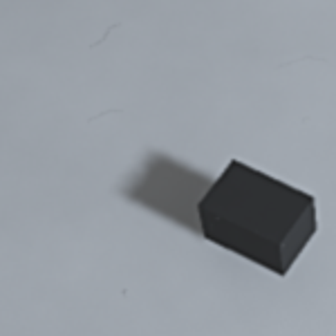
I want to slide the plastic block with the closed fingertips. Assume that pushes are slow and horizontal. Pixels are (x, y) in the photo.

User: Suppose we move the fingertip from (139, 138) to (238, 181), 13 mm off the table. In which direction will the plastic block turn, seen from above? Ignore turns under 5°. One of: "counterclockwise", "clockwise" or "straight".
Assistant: clockwise

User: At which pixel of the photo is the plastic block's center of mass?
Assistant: (258, 217)

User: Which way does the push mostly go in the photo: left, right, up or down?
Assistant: right
